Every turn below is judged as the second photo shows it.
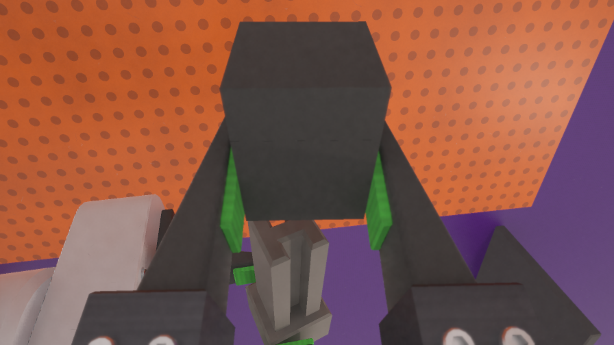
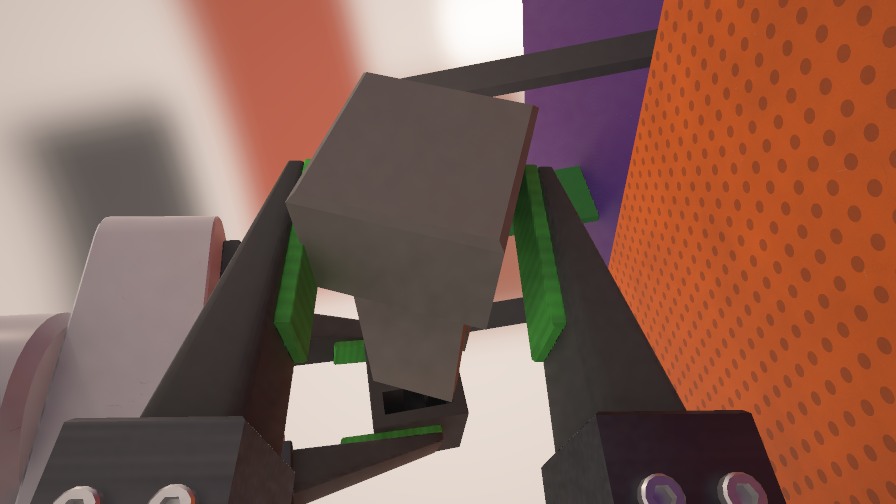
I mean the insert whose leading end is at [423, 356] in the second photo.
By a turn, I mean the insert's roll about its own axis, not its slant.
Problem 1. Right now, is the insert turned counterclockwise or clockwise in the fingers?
clockwise
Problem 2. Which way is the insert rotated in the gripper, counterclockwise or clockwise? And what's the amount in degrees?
16° clockwise
